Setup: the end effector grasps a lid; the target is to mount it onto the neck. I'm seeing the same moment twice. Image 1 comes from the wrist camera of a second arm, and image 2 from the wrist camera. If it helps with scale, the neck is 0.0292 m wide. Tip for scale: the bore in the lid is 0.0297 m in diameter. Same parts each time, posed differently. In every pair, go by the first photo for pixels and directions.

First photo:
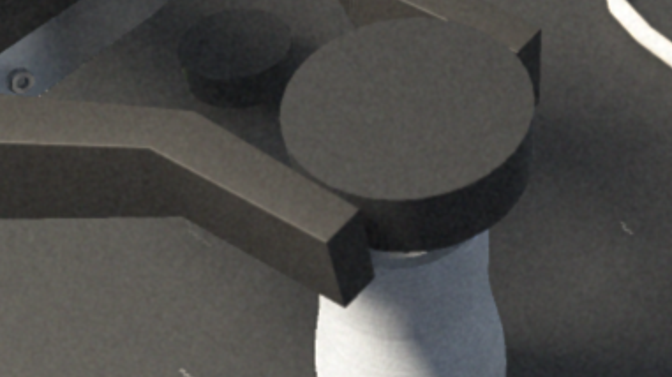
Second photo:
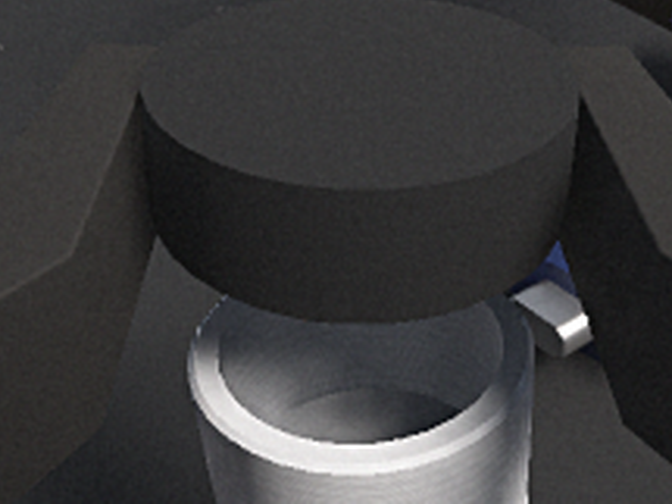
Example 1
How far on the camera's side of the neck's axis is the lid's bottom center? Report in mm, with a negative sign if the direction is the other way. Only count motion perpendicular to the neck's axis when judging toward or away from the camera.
4
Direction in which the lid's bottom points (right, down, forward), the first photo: [0.05, 0.62, 0.78]

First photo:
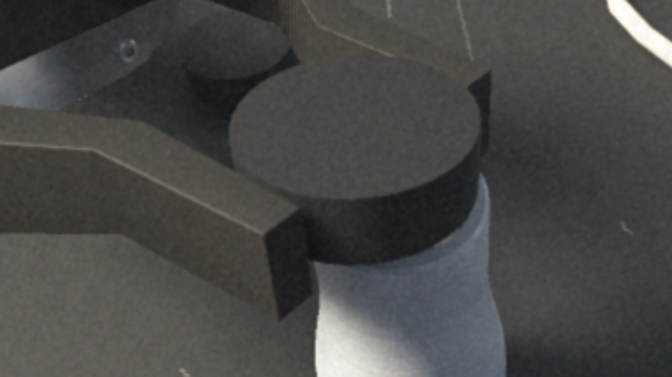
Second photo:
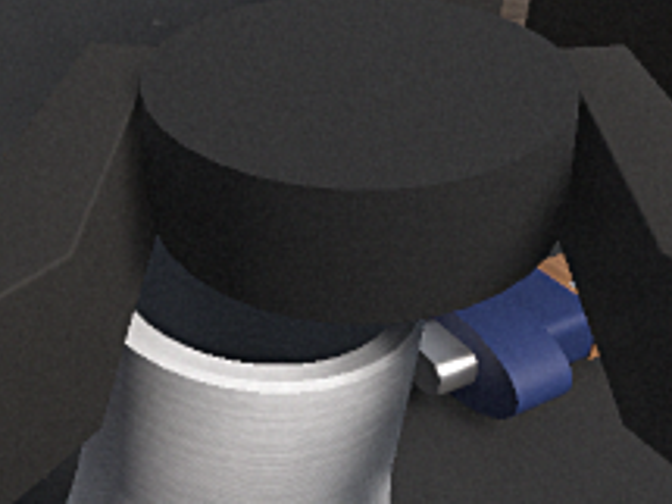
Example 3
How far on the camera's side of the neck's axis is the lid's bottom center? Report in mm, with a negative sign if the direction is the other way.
5
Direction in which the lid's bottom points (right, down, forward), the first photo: [0.00, 0.77, 0.64]
